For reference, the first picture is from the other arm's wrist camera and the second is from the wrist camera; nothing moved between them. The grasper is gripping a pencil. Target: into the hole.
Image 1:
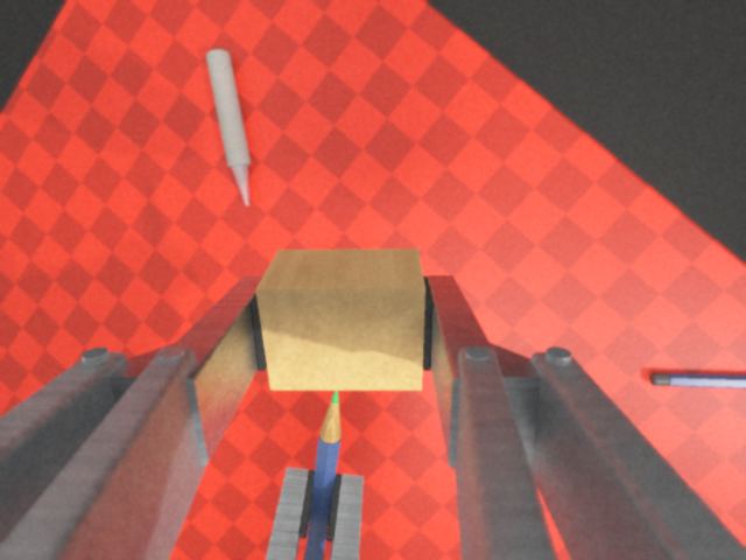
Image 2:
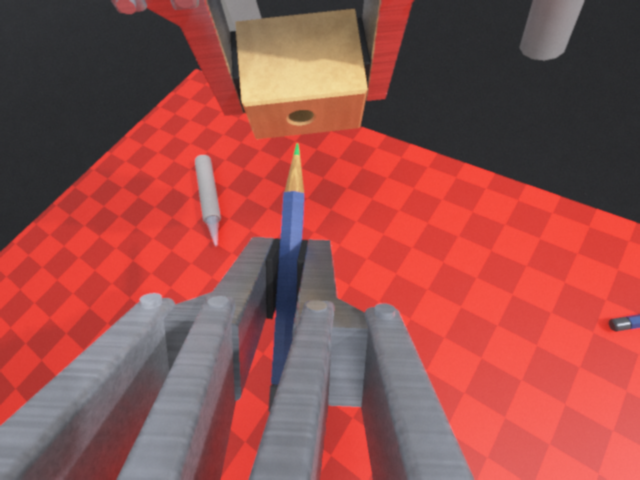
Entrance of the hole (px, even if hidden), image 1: (342, 365)
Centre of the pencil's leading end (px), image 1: (336, 389)
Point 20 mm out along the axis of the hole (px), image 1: (345, 413)
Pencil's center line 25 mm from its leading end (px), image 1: (329, 445)
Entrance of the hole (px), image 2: (301, 117)
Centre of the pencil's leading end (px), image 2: (297, 143)
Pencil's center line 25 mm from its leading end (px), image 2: (293, 207)
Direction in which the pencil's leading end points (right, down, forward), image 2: [0.04, -0.98, 0.20]
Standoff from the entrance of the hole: 10.1 mm
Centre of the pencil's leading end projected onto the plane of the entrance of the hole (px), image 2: (294, 119)
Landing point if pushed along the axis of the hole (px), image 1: (334, 364)
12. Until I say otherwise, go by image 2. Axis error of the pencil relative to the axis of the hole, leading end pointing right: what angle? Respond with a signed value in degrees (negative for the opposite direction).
9
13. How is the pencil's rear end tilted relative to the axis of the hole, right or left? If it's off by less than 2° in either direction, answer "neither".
Left
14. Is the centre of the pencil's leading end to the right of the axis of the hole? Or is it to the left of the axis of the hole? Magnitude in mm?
2.6 mm left
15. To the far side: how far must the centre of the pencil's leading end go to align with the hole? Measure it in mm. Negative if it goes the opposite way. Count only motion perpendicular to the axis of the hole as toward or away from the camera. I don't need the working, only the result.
-0.5
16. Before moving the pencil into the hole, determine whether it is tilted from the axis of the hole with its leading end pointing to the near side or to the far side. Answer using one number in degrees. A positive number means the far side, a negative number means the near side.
0
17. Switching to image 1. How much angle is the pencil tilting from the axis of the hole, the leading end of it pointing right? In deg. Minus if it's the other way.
9
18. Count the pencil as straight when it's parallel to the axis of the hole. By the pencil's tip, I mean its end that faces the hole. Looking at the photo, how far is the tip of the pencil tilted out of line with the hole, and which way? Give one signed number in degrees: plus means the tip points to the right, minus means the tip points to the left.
9°
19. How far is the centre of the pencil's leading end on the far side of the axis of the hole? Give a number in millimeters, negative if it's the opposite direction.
0.9
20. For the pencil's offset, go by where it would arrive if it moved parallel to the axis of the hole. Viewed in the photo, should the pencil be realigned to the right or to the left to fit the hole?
Right
